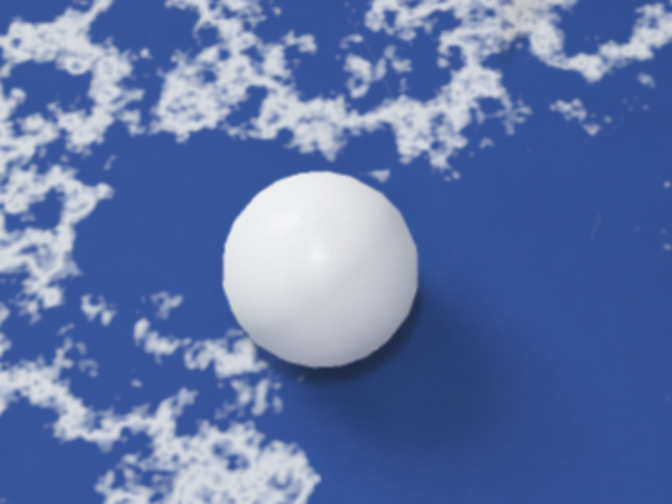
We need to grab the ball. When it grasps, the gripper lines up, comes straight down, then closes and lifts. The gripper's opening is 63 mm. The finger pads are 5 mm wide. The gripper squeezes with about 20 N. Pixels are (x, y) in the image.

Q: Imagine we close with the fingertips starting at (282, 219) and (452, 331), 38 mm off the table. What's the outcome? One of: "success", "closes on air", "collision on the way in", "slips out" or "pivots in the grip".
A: collision on the way in
